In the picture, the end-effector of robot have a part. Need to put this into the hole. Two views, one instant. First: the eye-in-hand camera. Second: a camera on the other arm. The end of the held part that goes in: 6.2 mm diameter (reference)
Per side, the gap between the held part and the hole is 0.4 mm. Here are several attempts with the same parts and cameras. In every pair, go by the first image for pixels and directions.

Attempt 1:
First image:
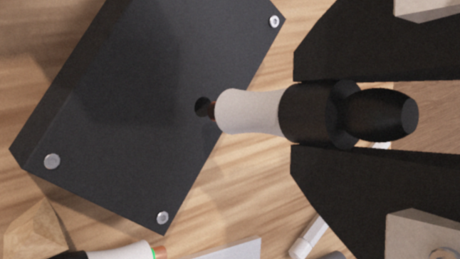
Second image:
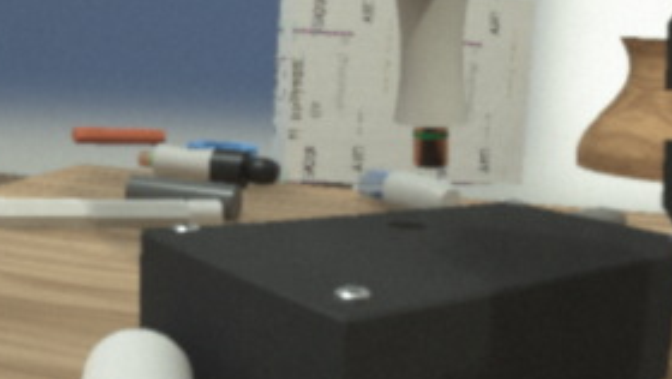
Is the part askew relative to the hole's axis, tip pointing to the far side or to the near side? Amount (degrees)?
Near side, 1°
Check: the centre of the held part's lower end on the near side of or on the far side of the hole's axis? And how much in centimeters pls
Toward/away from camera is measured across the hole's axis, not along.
Near side, 0.4 cm
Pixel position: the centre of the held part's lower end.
[214, 111]
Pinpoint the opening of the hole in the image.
[203, 107]

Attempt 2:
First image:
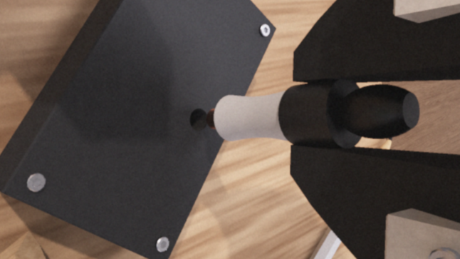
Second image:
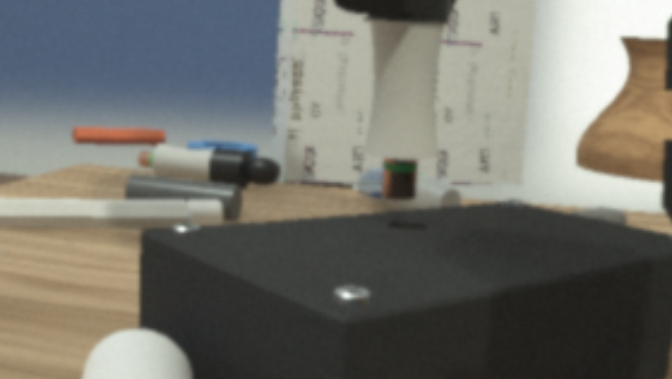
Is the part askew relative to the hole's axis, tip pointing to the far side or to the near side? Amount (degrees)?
0°
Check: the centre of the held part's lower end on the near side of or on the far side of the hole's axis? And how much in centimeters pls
Far side, 0.2 cm
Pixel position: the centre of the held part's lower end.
[213, 119]
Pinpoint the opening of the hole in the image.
[198, 119]

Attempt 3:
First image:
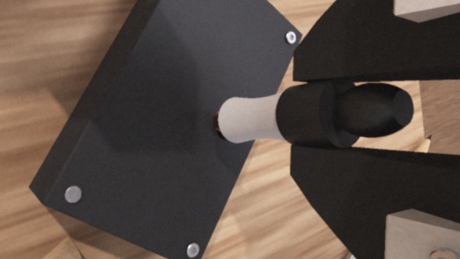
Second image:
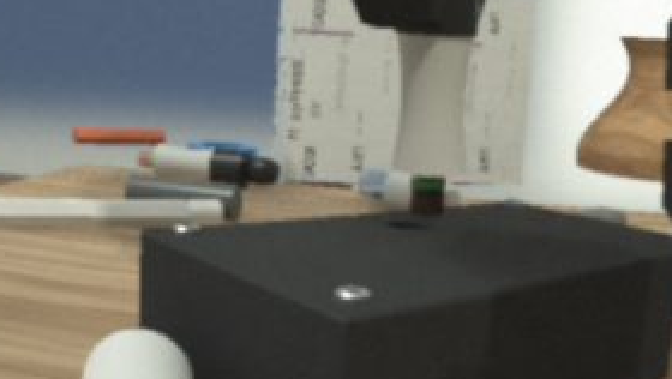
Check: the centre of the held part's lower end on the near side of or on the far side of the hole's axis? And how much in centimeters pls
Near side, 0.4 cm
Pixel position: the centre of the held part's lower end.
[220, 121]
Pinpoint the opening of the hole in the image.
[225, 129]

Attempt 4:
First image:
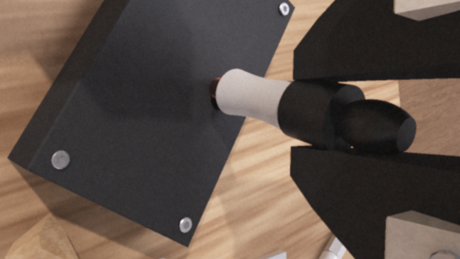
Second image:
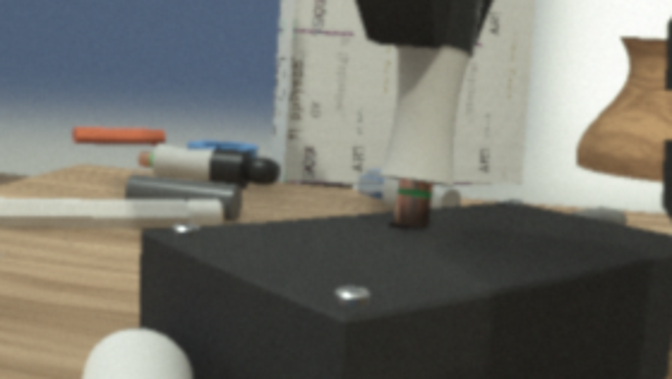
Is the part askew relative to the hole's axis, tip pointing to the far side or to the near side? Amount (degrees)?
Far side, 1°
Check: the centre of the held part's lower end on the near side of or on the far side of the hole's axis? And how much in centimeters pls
Near side, 0.1 cm
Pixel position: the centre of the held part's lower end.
[217, 87]
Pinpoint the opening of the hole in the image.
[219, 99]

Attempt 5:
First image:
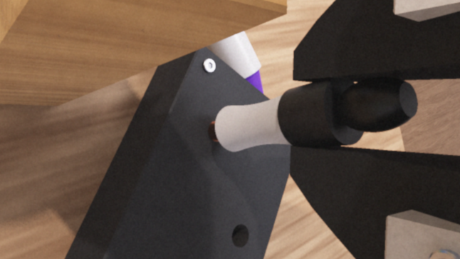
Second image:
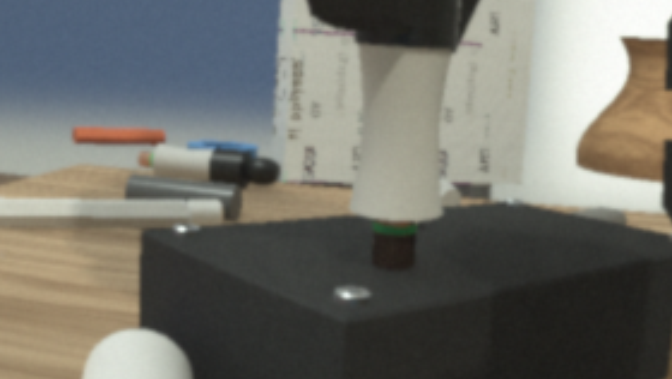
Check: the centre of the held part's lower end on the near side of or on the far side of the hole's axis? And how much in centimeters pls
Near side, 1.3 cm
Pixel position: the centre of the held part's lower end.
[215, 131]
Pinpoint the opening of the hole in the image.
[240, 235]

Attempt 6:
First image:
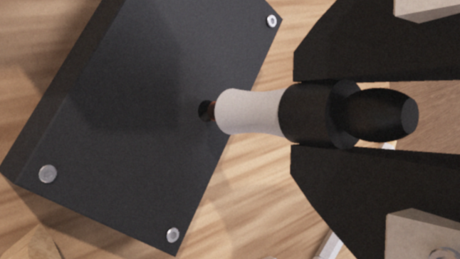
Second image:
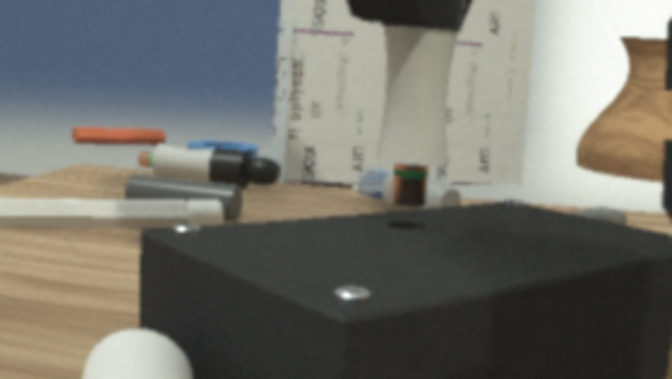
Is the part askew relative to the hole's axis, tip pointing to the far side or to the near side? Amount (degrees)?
0°
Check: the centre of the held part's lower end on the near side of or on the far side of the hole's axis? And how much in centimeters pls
0.0 cm
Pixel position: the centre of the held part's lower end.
[214, 111]
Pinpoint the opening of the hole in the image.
[207, 111]
